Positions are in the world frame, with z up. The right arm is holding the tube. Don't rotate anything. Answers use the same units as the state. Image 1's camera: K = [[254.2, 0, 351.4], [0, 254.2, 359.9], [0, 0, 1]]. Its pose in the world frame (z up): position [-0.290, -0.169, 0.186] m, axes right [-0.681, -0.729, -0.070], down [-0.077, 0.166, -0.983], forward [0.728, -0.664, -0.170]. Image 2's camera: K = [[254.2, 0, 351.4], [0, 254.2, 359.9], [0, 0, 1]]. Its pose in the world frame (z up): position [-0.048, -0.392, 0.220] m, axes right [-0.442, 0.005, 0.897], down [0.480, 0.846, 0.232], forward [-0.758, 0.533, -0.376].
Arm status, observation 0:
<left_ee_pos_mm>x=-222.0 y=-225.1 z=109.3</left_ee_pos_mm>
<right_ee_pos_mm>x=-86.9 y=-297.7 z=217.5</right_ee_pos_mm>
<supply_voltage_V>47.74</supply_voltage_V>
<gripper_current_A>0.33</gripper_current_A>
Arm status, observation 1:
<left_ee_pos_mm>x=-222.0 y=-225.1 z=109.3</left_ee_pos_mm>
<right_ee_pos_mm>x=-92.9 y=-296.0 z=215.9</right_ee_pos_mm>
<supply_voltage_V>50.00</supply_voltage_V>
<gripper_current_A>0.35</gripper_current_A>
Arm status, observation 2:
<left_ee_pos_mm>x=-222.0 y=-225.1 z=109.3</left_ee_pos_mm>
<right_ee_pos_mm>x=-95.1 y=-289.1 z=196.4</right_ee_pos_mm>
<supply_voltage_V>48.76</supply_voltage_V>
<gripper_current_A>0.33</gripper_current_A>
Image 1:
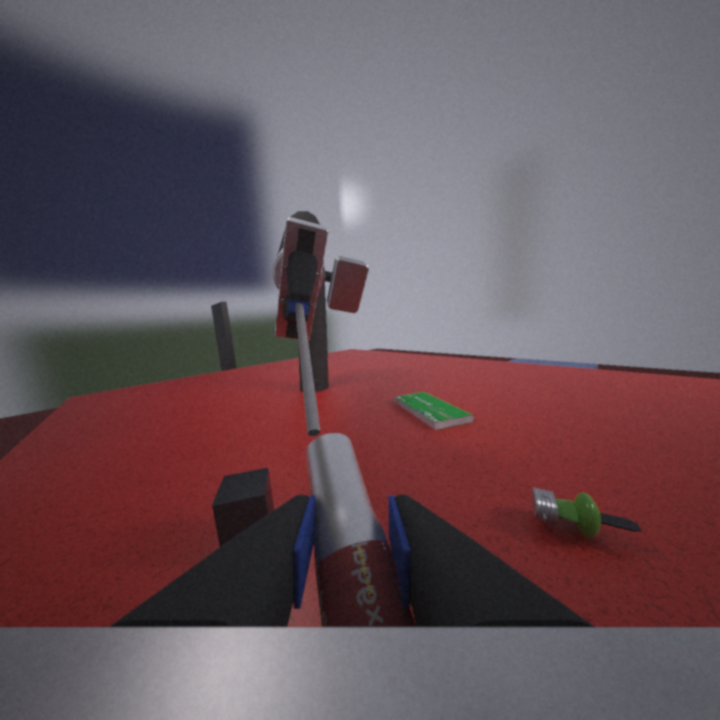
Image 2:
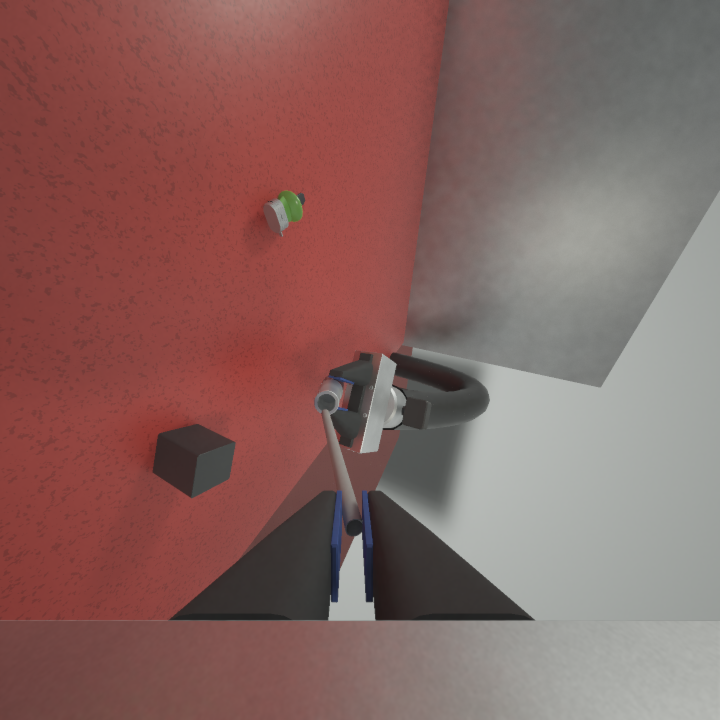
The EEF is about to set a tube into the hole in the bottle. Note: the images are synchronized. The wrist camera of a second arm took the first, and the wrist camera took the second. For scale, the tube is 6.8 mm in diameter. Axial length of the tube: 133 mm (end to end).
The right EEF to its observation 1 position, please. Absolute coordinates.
x=-92.9 y=-296.0 z=215.9

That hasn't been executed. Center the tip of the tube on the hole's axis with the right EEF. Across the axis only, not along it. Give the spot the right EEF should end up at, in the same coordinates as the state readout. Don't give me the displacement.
x=-97.6 y=-294.5 z=195.3
